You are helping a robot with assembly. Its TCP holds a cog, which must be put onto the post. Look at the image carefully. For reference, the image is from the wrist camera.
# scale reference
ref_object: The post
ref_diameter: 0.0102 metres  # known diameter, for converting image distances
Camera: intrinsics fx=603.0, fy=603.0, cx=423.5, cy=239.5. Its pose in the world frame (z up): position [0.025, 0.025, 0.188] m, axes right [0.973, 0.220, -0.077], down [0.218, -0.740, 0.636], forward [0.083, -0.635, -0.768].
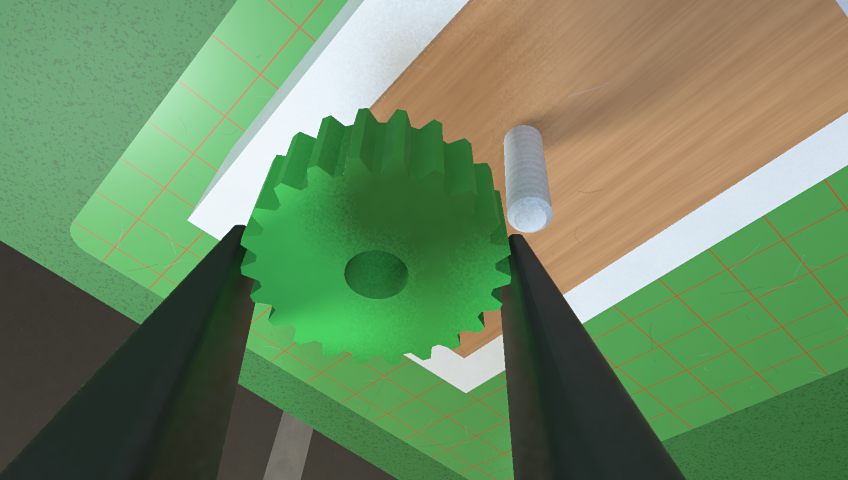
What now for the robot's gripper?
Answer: Tilt the cog's tail end 4° left and 2° to the far side, pivoting on its leading end. Shift the cog 30 mm right and 12 mm to the far side. Then guide it straight on.
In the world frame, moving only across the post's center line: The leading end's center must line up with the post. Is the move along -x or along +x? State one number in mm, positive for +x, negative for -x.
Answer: +32
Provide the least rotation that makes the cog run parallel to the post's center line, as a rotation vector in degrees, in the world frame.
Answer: [3, -4, 0]
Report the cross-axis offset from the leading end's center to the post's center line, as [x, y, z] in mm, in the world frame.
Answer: [32.3, -4.7, 0.0]
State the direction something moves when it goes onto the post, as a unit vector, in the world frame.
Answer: [0.00, 0.00, -1.00]
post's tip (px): (530, 219)
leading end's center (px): (382, 218)
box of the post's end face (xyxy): [514, 206, 546, 231]
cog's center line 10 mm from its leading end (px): (379, 250)
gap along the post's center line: 17 mm
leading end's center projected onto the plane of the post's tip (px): (392, 169)
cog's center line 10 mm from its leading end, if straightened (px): (375, 251)
